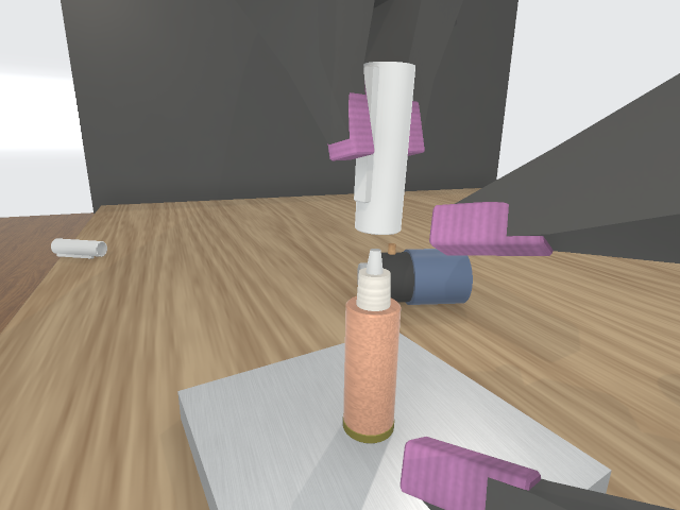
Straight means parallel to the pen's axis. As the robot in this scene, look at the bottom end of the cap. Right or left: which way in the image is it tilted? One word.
left
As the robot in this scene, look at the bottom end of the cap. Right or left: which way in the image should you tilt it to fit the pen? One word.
right
